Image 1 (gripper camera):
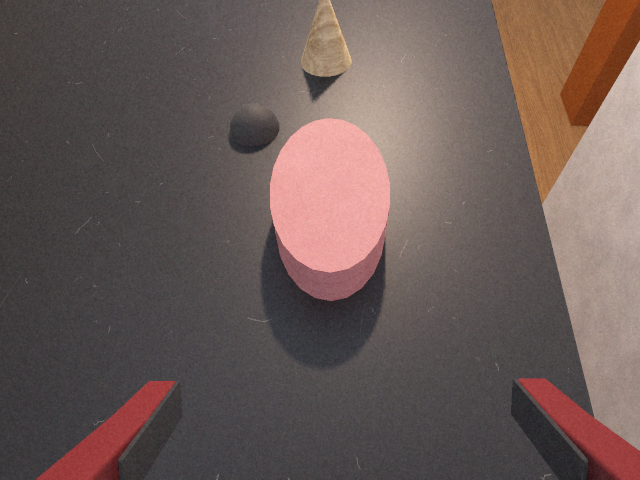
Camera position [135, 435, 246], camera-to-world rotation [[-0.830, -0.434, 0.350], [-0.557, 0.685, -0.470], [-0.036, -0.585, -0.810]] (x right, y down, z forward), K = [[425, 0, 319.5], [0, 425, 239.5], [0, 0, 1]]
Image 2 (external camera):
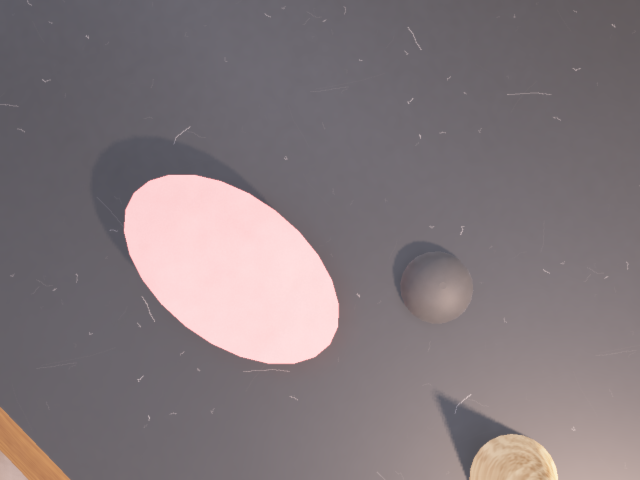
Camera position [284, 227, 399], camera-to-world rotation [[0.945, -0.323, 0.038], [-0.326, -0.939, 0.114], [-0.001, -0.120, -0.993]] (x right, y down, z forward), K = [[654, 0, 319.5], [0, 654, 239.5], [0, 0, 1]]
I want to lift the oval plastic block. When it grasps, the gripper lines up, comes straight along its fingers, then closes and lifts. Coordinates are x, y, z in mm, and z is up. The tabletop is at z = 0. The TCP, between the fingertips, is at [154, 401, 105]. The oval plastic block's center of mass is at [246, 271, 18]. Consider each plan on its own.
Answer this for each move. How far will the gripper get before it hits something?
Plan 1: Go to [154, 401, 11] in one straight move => All the way
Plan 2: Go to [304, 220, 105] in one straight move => All the way
